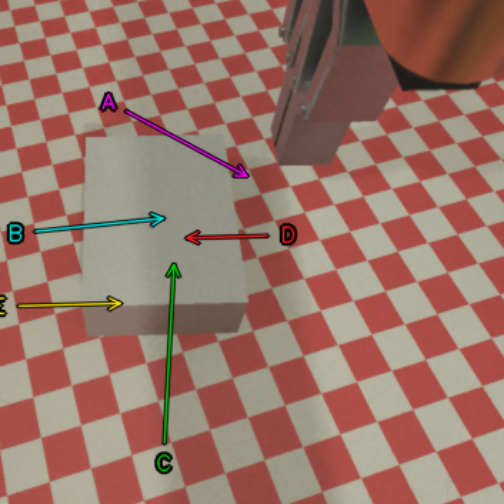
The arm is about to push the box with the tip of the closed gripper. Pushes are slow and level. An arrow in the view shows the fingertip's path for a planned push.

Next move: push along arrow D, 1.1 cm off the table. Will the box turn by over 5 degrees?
No.
